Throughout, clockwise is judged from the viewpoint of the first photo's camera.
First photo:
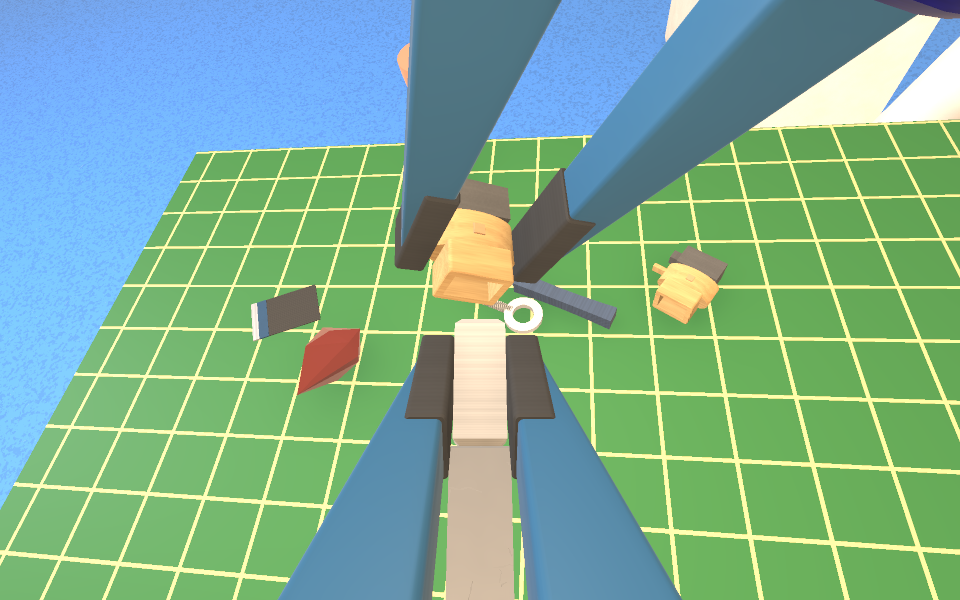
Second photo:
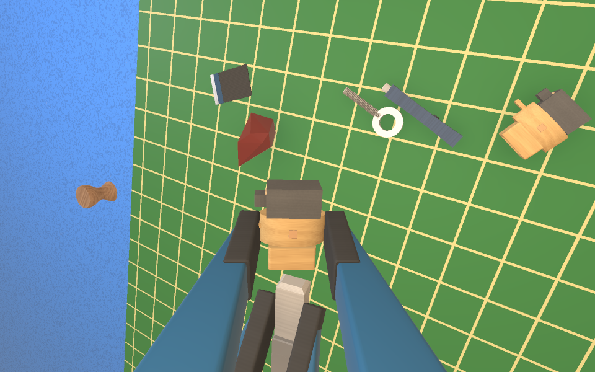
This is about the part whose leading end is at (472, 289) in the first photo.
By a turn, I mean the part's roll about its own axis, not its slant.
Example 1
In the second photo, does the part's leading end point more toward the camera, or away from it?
away
